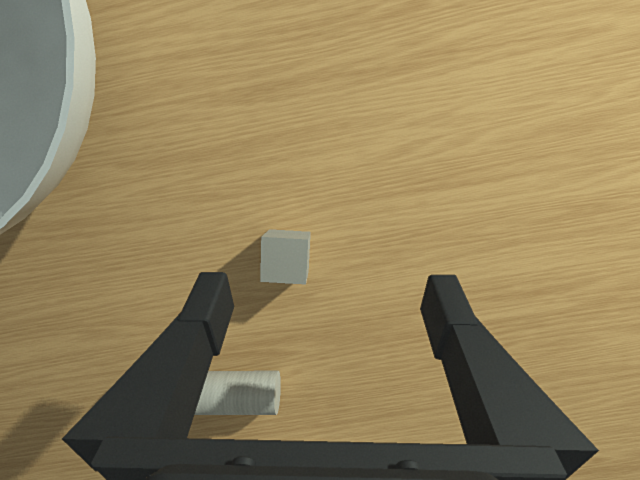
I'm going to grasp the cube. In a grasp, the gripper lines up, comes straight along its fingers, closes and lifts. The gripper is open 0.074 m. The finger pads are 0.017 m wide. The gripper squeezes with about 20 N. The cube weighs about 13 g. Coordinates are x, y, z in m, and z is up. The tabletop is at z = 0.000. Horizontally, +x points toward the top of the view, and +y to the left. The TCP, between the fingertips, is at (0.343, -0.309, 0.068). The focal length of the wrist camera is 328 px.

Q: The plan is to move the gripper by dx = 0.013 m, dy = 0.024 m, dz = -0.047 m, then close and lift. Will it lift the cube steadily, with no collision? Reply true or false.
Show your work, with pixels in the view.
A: Open fingertips: (210, 236) and (353, 237)
Their height above the table: 0.021 m
Way in: clear.
The fingers overlap it by 0.007 m from their tips.
Width at the pads: 0.023 m
Once gripped, the pads press on it head-on.
Weight: about 13 g
Center of mass: (286, 255)
The pads can hold that.
Answer: true

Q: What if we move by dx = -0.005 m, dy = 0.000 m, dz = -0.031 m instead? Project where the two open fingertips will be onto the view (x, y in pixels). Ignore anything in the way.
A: (250, 278) and (404, 280)

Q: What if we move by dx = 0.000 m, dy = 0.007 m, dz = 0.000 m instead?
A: (213, 290) and (405, 292)

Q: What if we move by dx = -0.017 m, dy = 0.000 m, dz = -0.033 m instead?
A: (252, 300) and (402, 302)

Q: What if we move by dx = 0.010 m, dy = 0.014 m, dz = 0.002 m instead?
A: (190, 266) and (388, 268)

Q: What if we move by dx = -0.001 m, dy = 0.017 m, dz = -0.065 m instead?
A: (235, 253) and (362, 254)

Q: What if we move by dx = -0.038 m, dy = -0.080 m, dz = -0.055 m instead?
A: (401, 321) and (533, 323)

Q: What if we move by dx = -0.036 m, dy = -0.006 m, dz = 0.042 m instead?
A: (217, 463) and (482, 469)
